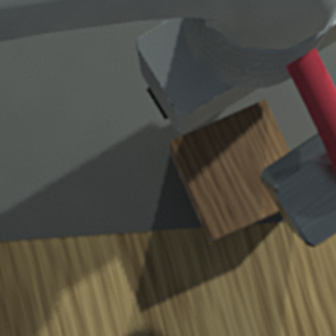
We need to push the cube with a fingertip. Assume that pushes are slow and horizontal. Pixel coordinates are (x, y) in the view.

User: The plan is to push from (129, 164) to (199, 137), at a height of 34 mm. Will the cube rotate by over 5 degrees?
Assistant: Yes.
